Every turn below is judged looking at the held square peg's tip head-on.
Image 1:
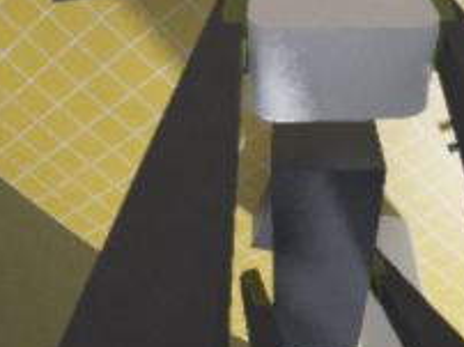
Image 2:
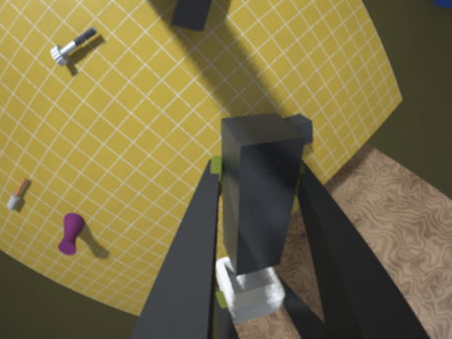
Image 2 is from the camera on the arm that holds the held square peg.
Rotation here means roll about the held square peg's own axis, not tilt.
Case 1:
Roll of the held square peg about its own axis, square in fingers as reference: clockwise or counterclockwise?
Clockwise
